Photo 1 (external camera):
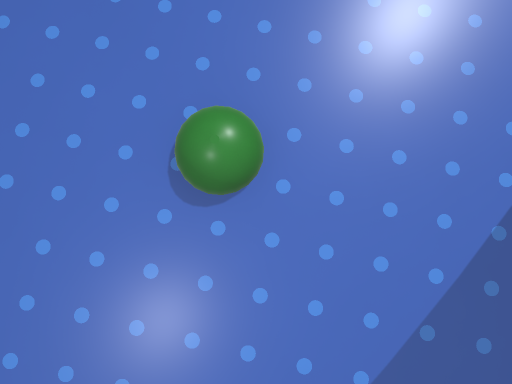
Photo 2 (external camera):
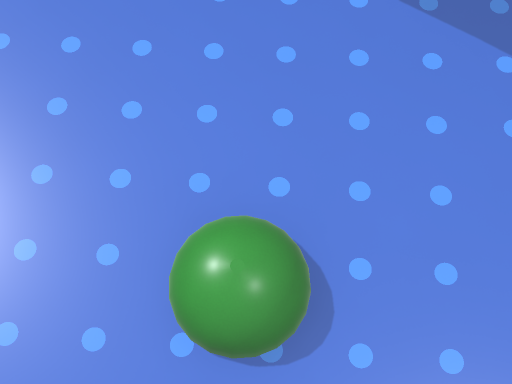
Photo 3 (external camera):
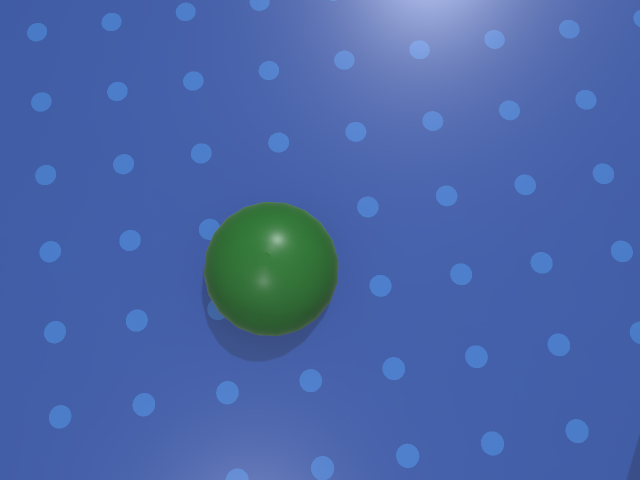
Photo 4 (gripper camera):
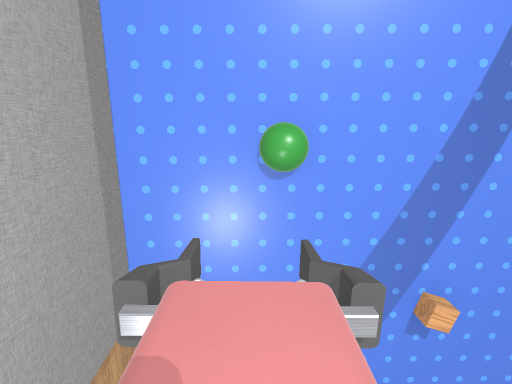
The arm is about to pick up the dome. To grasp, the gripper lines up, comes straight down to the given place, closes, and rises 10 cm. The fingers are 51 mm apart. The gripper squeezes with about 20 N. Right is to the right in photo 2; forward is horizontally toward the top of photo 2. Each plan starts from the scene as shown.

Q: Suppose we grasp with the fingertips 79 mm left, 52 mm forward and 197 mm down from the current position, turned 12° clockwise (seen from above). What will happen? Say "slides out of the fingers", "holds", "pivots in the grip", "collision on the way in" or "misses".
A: misses

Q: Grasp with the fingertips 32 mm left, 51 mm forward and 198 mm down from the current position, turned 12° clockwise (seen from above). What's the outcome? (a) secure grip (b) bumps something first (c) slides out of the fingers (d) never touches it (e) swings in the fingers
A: b

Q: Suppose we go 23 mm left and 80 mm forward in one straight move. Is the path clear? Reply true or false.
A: true
